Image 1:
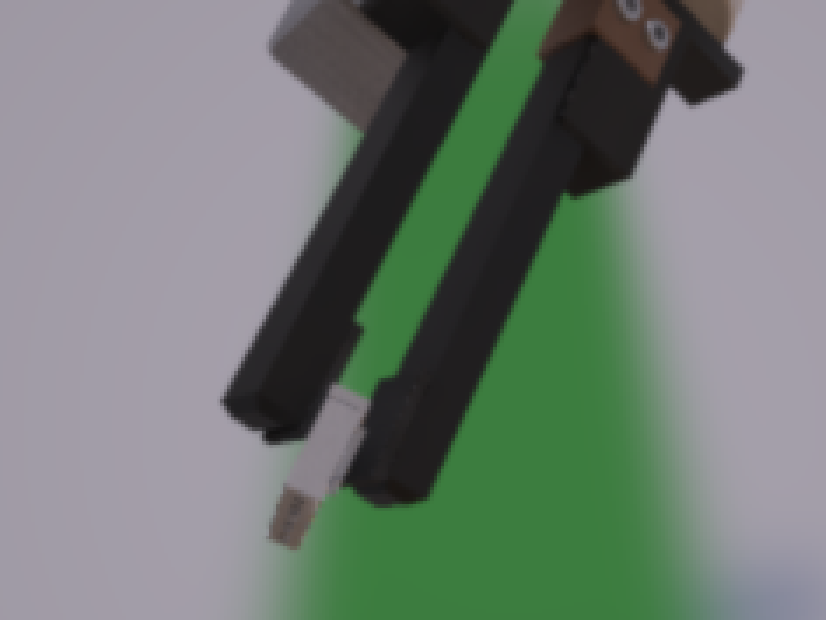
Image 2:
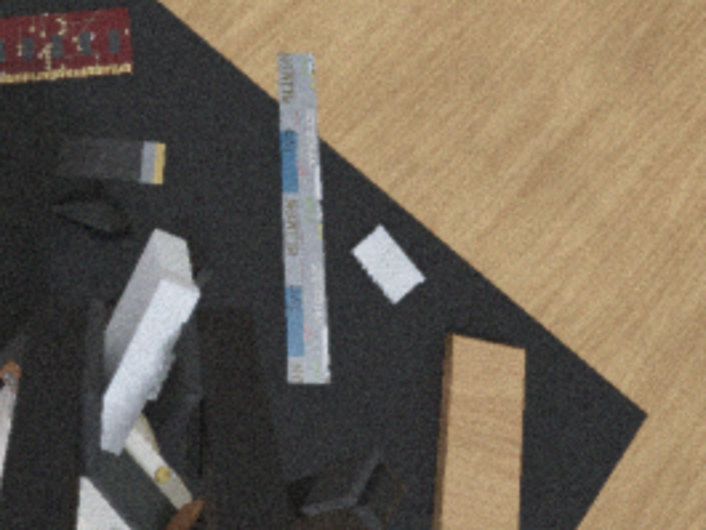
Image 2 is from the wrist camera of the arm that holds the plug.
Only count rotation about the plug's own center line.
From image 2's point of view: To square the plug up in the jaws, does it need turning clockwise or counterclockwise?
Counterclockwise
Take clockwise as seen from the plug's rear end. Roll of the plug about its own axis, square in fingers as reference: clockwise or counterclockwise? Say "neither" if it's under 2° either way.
Clockwise
